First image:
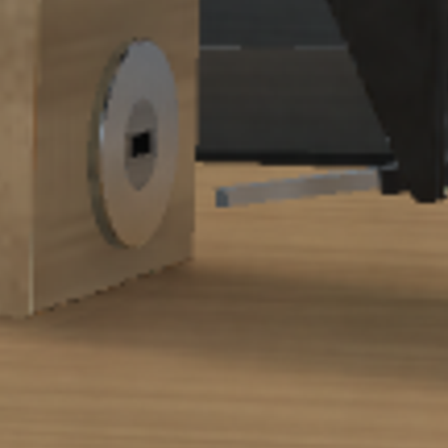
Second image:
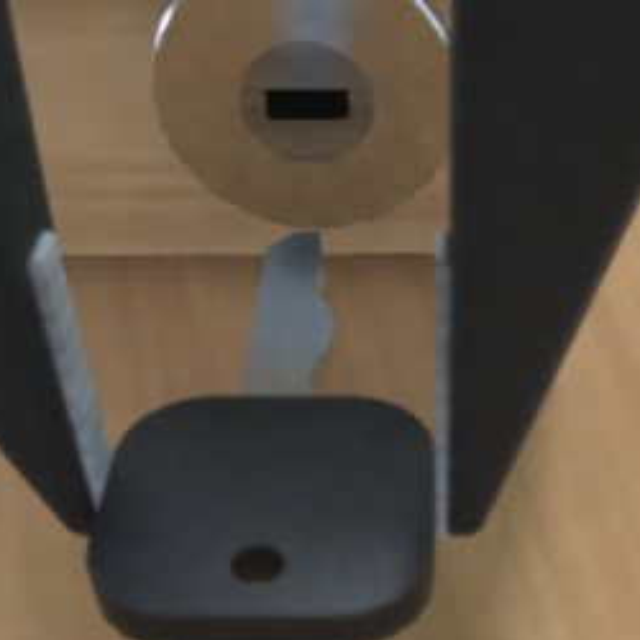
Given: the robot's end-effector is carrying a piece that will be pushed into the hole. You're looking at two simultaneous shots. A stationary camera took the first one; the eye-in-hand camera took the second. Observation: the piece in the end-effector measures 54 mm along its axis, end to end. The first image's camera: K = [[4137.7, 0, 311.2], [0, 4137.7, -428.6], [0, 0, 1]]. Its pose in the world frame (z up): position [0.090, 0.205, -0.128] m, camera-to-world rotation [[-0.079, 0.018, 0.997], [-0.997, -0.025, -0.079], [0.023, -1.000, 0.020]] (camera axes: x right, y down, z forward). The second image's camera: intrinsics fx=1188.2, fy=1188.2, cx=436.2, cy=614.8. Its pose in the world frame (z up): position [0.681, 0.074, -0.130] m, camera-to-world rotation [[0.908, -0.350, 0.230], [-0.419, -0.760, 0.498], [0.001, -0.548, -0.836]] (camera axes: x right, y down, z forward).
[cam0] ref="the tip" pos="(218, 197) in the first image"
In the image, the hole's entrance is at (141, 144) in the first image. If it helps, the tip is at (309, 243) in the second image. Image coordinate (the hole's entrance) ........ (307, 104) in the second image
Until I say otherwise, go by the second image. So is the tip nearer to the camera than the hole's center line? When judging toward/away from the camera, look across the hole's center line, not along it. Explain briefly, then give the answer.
The second image: tip at (309, 243), hole at (307, 104)
The first image: tip at (218, 197), hole at (141, 144)
Let g be the gap along the axis, d the offset away from the second image's camera, and s the offset to the right in the second image
s ≈ 1.4 mm
In the second image it looks 12.8 mm out along the axis: 0.56 g + 0.83 d - 0.01 s = 12.8
In the first image it looks 12.1 mm out along the axis: 0.93 g - 0.01 d + 0.37 s = 12.1
Solving: g = 12.5 mm, d = 7.0 mm
Answer: no

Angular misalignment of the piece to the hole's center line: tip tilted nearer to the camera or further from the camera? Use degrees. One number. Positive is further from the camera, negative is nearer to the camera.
10
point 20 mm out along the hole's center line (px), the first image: (265, 152)
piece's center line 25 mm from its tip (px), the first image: (374, 178)
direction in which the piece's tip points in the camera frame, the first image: [-0.93, 0.16, 0.34]
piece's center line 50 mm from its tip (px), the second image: (258, 597)
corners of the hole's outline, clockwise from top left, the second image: (263, 89), (348, 89), (350, 119), (267, 119)
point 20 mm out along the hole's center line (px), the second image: (296, 234)
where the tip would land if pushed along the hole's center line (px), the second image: (315, 165)
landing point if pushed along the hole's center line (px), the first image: (140, 191)

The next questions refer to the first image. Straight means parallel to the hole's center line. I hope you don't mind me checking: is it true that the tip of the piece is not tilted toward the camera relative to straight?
Yes
